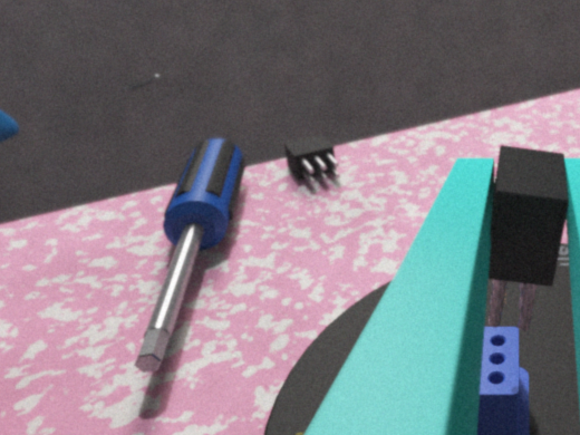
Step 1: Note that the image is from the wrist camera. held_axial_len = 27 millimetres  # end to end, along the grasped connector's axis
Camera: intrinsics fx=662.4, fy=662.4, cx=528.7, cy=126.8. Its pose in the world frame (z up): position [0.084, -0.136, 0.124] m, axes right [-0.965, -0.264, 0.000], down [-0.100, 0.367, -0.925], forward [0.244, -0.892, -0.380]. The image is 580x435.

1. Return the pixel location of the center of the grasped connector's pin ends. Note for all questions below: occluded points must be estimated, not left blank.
(509, 305)

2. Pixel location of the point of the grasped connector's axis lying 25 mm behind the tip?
(530, 183)

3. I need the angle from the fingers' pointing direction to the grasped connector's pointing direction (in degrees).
88°

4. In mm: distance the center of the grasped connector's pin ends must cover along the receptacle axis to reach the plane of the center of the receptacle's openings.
15.4 mm

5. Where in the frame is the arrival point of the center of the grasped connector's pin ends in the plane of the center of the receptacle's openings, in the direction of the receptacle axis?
(510, 373)

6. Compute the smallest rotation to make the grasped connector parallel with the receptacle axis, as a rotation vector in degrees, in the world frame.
[0, 9, 0]

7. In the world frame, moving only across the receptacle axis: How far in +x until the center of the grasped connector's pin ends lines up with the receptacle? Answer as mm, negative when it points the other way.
6.1

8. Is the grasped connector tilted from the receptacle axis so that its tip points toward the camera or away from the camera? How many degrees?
Away, 2°

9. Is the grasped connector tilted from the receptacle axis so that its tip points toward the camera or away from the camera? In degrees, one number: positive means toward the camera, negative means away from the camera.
-2

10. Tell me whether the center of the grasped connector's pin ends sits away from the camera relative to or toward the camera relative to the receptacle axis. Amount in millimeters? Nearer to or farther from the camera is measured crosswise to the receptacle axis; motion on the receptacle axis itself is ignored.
Toward, 4.2 mm

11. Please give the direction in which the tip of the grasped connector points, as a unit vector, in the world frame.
[0.15, 0.01, -0.99]

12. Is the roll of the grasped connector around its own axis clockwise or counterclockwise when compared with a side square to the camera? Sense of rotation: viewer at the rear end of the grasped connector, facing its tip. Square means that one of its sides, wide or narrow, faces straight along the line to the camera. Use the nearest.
Counterclockwise

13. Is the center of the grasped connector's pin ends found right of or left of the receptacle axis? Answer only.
Right

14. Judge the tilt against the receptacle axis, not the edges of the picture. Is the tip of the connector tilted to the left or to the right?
The tip is tilted to the left.

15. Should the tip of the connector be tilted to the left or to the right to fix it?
The tip should be tilted to the right.

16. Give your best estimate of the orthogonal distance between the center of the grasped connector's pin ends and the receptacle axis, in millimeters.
6.5 mm
